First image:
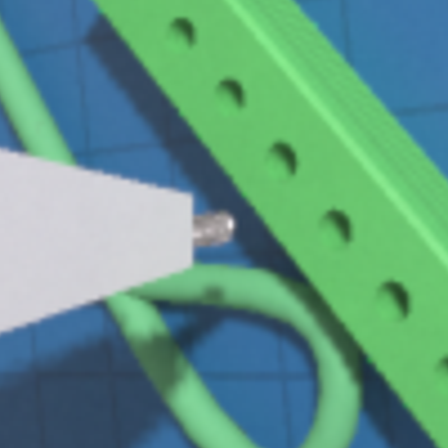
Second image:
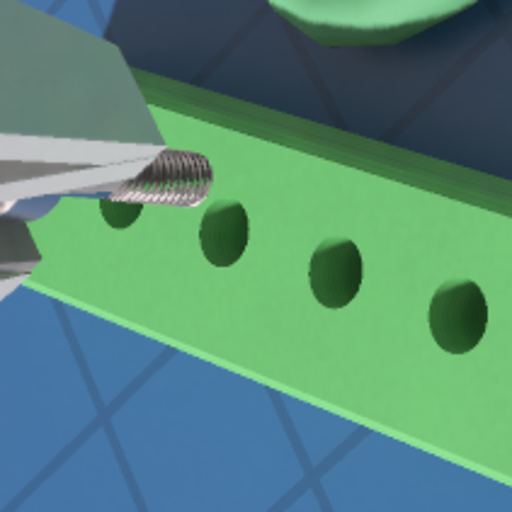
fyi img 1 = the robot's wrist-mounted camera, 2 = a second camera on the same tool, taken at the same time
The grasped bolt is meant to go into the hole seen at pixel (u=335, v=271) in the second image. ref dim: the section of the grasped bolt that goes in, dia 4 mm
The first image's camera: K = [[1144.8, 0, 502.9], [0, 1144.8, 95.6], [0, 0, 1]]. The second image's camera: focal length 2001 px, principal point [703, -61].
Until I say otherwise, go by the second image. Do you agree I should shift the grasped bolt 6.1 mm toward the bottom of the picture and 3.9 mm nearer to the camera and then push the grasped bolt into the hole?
Not yet. Swing the grasped bolt's back end 4° further from the camera, pivoting on its tip. Then make that move, and slide it straight in.

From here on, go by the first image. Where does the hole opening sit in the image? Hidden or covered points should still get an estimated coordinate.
[281, 162]

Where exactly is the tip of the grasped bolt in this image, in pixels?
[223, 227]

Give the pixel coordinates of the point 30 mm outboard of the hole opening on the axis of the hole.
[98, 183]

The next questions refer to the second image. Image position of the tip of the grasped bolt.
[193, 179]

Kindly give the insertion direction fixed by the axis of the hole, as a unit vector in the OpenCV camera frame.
[0.54, 0.16, 0.83]

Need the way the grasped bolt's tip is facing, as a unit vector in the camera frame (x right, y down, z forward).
[0.48, 0.17, 0.86]

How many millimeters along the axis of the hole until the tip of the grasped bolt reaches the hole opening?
11.0 mm

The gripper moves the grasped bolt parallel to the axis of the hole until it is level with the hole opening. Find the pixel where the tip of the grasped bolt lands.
[303, 187]

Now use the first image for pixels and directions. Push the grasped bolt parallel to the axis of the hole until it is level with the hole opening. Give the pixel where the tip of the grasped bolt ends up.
[282, 216]

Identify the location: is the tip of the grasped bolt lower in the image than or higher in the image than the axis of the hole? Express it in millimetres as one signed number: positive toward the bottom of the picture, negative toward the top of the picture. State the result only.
7.1

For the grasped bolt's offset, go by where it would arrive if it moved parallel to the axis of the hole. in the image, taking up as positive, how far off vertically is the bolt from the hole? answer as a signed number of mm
-7.1 mm
